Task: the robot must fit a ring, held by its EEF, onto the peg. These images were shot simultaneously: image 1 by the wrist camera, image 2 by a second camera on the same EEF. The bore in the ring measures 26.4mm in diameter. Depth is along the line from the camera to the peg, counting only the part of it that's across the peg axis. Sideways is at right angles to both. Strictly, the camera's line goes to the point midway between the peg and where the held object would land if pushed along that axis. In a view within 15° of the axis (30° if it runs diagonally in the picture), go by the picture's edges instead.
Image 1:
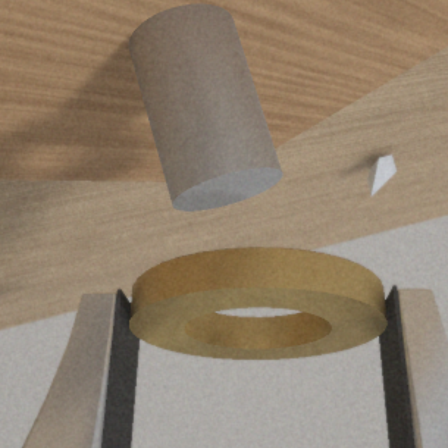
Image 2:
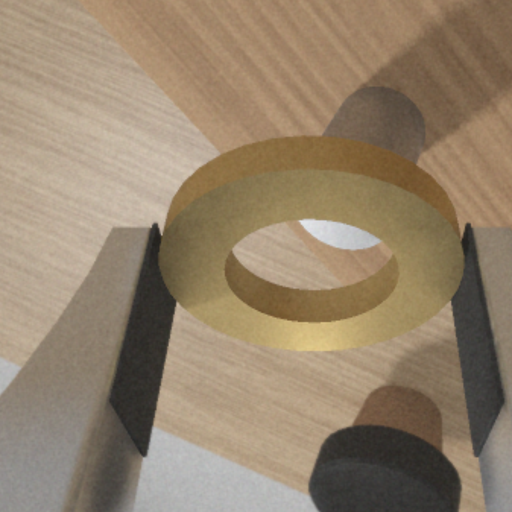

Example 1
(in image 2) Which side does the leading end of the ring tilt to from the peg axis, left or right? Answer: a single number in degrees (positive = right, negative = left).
-19.9

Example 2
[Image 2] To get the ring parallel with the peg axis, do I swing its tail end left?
Yes

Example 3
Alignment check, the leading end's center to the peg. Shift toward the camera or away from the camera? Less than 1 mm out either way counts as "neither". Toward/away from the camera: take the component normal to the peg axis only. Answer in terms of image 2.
Away

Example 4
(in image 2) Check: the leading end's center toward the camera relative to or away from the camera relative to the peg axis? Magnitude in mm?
Toward, 5.0 mm

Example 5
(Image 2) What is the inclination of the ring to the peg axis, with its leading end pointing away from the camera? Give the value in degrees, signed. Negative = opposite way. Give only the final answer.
-7.8

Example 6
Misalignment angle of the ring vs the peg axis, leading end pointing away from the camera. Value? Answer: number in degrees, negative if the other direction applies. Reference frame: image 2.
-7.8
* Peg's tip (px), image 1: (228, 190)
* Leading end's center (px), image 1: (258, 295)
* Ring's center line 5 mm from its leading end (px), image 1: (258, 322)
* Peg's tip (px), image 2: (343, 204)
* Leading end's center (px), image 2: (312, 242)
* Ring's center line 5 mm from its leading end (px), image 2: (312, 268)
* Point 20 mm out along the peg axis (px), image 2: (310, 270)
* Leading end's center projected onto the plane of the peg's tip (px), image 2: (344, 180)
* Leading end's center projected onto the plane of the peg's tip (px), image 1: (228, 198)
